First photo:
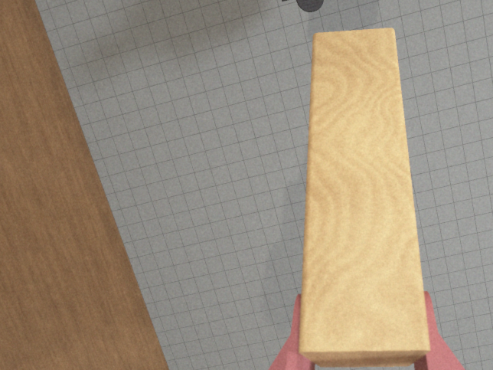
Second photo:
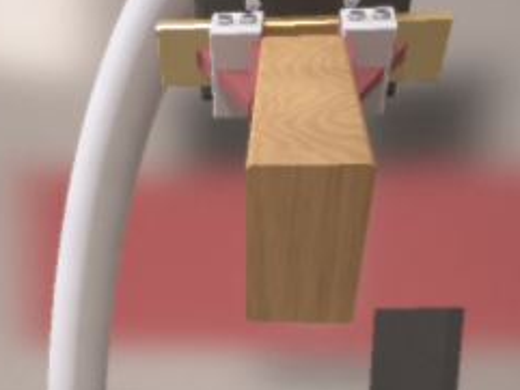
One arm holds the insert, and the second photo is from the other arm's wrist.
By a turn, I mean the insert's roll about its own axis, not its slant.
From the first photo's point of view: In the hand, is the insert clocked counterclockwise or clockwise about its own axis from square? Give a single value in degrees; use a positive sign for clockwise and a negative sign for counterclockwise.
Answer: 0
